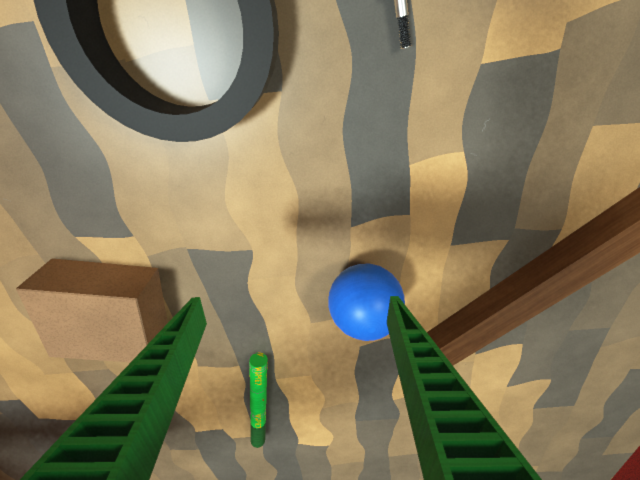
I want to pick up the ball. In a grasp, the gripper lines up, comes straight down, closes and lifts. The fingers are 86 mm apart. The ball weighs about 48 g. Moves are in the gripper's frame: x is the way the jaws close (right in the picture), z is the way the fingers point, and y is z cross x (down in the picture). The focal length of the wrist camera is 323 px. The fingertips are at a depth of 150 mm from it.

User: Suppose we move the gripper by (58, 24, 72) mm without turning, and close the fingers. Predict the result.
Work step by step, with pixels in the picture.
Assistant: Open fingertips: (325, 260) and (448, 260)
Their height above the table: 15 mm
Way in: clear.
The fingers overlap it by 29 mm from their tips.
They only catch its edge, so the first finger pushes it aside.
Answer: A finger catches its edge, and pushes it aside.

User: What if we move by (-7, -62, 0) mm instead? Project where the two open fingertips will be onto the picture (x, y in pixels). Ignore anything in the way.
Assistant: (151, 184) and (388, 183)

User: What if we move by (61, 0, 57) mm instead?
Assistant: (329, 244) and (469, 243)

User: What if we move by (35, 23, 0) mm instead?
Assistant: (282, 344) and (452, 342)

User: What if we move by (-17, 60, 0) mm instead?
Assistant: (193, 389) and (346, 387)
